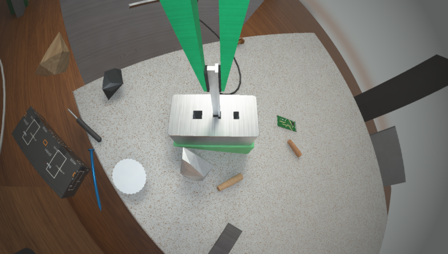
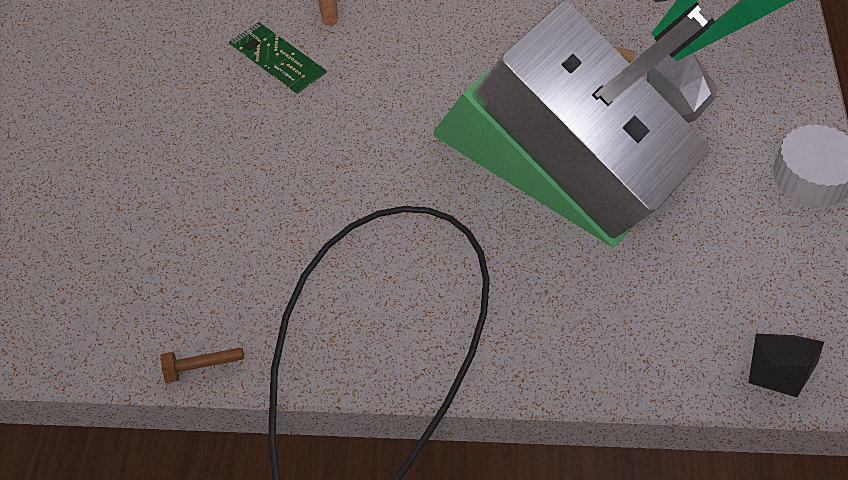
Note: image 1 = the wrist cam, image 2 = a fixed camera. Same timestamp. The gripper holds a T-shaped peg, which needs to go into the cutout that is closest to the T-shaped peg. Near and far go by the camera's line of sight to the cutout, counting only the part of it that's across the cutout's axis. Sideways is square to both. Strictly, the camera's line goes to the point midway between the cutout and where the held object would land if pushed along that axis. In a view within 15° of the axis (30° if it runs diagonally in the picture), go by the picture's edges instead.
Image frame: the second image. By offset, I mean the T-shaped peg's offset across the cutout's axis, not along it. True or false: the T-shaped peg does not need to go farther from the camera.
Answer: False
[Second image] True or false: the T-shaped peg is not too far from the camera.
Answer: True
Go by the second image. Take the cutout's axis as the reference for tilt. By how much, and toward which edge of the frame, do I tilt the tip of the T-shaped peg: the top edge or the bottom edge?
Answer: 2.4° toward the bottom edge
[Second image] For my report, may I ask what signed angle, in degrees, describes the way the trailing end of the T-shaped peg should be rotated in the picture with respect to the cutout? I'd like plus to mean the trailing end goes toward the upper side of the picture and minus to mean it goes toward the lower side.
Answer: +2.4°
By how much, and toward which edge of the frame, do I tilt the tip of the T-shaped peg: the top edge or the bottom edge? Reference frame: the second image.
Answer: 2.4° toward the bottom edge
